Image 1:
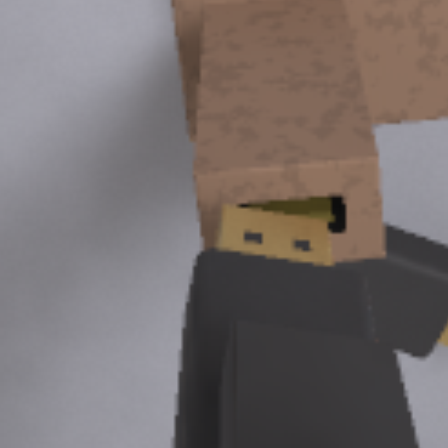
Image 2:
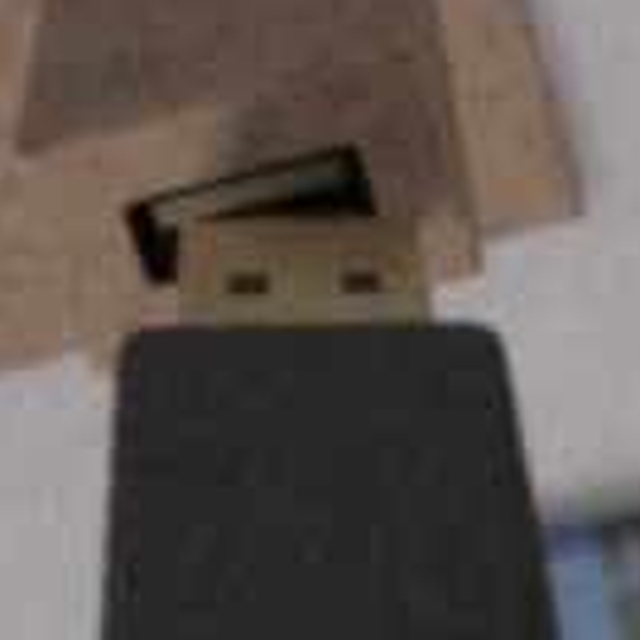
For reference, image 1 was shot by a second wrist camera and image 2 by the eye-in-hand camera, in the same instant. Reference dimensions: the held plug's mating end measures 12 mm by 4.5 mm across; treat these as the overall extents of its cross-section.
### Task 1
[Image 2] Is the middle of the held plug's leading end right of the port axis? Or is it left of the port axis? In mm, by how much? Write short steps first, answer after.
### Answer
Tip at (300, 255), port at (251, 215)
Gap along the axis ≈ 3.1 mm
Pushed straight in, it lands at (299, 223)
Its miss has a component of 47.6 px right
Scale that way ≈ 19.58 px/mm
Offset = 47.6 / 19.58 = 2.4 mm
Final answer: 2.4 mm right
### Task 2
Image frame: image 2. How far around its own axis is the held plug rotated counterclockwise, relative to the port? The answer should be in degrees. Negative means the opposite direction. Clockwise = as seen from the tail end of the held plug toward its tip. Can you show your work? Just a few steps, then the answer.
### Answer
Across its tip, its midline runs from (180, 258) to (421, 253)
Matched to the port, that would run from (185, 287) to (416, 224)
So it's rolled about 16° clockwise
Final answer: -16
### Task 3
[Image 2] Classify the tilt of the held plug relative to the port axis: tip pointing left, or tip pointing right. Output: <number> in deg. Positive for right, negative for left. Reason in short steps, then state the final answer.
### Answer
Tip at (300, 255)
10 mm back along its center line: (309, 382)
If it were straight, that would be at (306, 373)
The difference has a component of 2.9 px right
At about 21.82 px/mm, that's 2.9 / 21.82 = 0.1 mm
Its tail end leans asin(0.1 / 10) = 1° that way, so its tip points left
Final answer: -1
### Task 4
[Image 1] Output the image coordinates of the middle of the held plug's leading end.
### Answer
(271, 228)
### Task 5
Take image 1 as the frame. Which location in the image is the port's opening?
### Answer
(291, 218)
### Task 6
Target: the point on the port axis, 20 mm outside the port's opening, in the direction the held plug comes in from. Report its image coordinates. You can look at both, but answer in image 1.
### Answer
(300, 342)
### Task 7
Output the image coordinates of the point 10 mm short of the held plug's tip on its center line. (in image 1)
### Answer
(274, 284)
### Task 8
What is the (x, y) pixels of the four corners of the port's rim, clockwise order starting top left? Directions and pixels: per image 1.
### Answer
(234, 204), (344, 194), (347, 232), (238, 242)
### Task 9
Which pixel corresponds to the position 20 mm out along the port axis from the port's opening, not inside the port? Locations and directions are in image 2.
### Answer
(253, 459)
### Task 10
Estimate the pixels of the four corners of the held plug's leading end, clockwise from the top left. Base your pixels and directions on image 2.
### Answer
(179, 218), (421, 214), (420, 293), (181, 297)
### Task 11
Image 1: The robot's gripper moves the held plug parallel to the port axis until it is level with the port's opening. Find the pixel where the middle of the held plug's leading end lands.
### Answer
(271, 211)
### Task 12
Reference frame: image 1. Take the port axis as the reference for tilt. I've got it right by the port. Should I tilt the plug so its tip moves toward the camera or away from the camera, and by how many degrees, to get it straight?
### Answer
Tip toward the camera, 3°
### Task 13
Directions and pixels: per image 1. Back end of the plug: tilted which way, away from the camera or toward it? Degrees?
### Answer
Toward the camera, 3°
